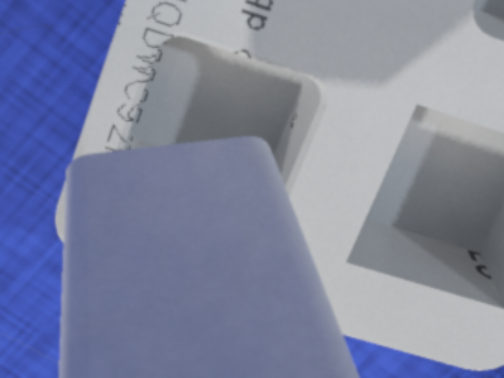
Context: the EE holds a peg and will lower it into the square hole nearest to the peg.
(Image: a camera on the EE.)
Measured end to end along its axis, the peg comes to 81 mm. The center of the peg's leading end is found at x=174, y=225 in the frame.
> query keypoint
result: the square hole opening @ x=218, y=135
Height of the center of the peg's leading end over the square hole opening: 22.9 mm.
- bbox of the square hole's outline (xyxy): [111, 32, 328, 229]
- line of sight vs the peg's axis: 35°
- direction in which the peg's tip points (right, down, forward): [-0.21, -0.37, 0.91]
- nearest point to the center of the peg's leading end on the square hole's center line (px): x=217, y=214
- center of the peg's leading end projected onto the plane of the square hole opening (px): x=182, y=144
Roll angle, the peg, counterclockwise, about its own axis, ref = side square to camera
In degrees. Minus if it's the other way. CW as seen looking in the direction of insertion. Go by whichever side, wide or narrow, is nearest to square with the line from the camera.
-5
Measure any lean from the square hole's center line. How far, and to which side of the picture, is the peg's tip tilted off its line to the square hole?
9° to the left
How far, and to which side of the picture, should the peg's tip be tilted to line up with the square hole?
9° to the right
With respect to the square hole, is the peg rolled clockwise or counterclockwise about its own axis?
counterclockwise
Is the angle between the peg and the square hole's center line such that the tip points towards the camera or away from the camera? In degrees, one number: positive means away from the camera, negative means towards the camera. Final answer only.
-3
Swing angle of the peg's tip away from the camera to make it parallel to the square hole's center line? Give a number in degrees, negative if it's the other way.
3
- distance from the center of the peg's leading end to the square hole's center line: 5 mm
